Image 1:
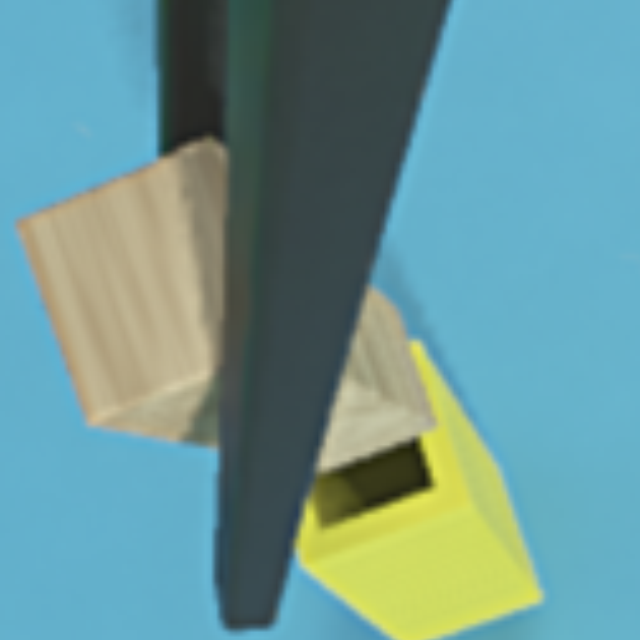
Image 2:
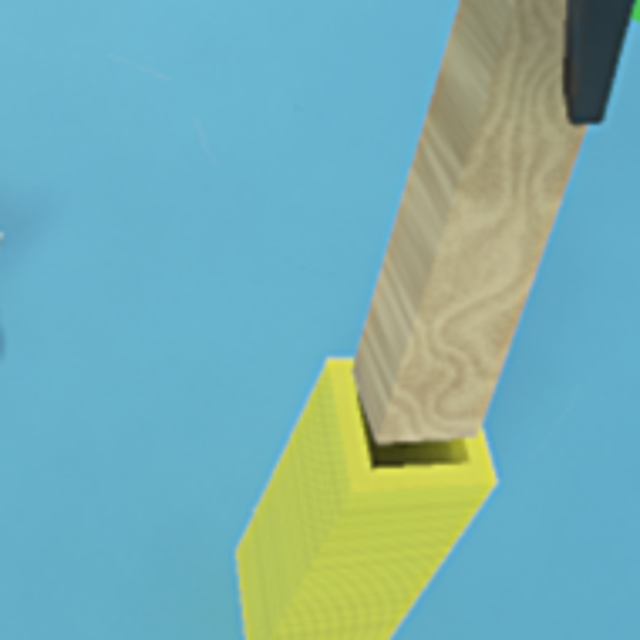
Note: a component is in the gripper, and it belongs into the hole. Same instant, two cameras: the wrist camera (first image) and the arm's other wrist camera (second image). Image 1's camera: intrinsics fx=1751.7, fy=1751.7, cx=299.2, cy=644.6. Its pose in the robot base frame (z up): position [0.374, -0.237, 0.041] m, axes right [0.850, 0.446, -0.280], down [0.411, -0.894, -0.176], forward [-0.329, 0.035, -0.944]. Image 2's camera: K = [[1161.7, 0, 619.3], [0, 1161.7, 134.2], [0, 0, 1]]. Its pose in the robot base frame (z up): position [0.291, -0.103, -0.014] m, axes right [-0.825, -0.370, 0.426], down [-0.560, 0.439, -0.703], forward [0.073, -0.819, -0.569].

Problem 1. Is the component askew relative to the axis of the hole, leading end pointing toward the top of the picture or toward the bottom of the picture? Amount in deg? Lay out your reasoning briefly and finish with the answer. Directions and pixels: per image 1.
Leading end at (361, 391)
50 mm back along its center line: (268, 343)
If it were straight, that would be at (212, 202)
The difference has a component of 139.5 px toward the bottom of the picture
At about 11.46 px/mm, that's 139.5 / 11.46 = 12.2 mm
Its back end leans asin(12.2 / 50) = 14° that way, so its leading end points toward the top of the picture
Final answer: 14° up
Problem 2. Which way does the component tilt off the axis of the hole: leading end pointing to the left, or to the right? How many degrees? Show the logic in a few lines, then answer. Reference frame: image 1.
Leading end at (361, 391)
50 mm back along its center line: (268, 343)
If it were straight, that would be at (212, 202)
The difference has a component of 50.7 px to the right
At about 11.62 px/mm, that's 50.7 / 11.62 = 4.4 mm
Its back end leans asin(4.4 / 50) = 5° that way, so its leading end points to the left
Final answer: 5° left
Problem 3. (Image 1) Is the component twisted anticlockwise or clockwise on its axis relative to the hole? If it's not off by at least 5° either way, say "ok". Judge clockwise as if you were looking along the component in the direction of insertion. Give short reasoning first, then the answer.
Across its leading end, its midline runs from (304, 413) to (419, 368)
Matched to the hole, that would run from (304, 413) to (419, 368)
So it's rolled about 0°
Final answer: ok
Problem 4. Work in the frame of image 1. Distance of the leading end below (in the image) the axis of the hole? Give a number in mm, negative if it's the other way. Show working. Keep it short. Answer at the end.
Leading end at (361, 391), hole at (359, 453)
Gap along the axis ≈ 8.9 mm
Pushed straight in, it lands at (380, 415)
Its miss has a component of 36.2 px toward the top of the picture
Scale that way ≈ 8.39 px/mm
Offset = 36.2 / 8.39 = 4.3 mm
Final answer: -4.3
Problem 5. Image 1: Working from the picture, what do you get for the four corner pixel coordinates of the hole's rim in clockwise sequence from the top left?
(285, 419), (399, 375), (436, 488), (319, 532)
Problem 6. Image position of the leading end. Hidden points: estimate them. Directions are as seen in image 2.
(412, 405)
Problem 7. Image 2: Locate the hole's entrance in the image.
(411, 420)
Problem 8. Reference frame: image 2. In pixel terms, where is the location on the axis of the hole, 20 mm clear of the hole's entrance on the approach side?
(461, 333)
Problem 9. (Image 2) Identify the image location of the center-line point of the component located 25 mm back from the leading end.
(463, 248)
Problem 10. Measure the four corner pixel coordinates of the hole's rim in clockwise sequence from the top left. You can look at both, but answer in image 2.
(353, 378), (448, 376), (470, 463), (371, 469)
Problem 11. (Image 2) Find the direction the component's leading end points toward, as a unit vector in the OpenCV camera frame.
[-0.32, 0.86, 0.39]
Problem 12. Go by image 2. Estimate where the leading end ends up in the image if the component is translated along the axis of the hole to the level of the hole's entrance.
(391, 443)
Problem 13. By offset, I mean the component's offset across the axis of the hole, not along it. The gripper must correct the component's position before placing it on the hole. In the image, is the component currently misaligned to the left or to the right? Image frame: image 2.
To the left
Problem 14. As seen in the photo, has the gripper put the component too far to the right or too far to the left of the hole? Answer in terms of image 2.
It has put it too far to the left.
